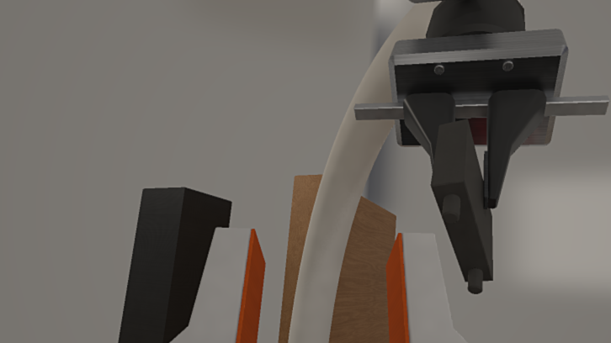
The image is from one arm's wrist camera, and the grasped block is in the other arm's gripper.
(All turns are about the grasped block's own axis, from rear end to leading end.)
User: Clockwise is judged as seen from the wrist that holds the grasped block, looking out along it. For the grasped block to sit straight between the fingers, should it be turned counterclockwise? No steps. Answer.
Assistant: yes
